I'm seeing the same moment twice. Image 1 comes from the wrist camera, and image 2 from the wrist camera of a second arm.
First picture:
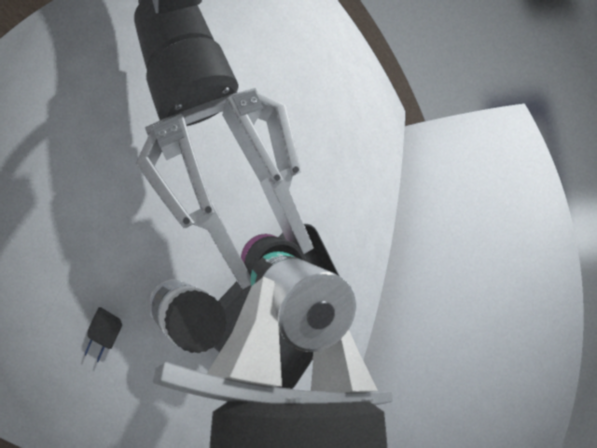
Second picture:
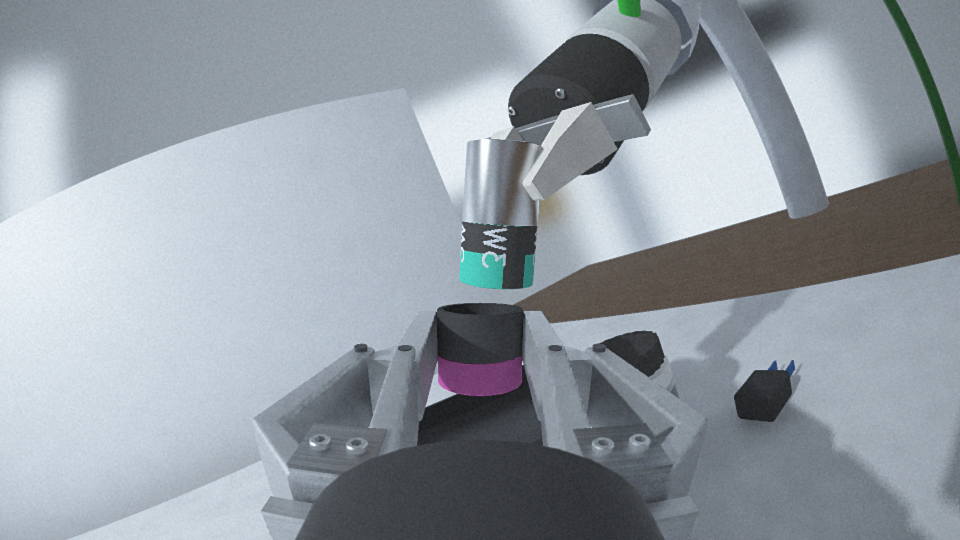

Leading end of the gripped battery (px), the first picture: (277, 278)
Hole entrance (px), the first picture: (280, 269)
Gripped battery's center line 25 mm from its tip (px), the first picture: (290, 289)
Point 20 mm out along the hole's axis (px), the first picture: (293, 278)
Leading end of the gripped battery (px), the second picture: (496, 281)
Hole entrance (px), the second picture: (480, 308)
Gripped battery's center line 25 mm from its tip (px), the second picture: (499, 226)
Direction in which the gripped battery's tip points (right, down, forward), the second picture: [-0.06, 0.98, 0.16]
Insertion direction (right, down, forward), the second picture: [0.00, 1.00, 0.06]
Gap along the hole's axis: 12 mm
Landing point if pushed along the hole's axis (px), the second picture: (496, 308)
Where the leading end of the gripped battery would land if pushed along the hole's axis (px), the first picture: (270, 273)
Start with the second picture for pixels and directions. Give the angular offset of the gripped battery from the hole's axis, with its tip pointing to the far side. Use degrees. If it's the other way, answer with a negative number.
6
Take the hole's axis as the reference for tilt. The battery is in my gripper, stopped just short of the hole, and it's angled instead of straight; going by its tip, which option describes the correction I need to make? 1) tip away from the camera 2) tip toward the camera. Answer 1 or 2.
2
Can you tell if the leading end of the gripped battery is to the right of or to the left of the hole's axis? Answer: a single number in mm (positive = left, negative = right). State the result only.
-7
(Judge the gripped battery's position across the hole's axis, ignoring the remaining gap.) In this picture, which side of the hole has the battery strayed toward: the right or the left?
It has strayed toward the right.
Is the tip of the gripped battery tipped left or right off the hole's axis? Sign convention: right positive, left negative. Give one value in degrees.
-3
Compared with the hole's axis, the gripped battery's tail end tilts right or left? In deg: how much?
3° right
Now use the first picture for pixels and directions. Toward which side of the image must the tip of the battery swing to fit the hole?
Left
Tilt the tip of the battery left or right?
Left
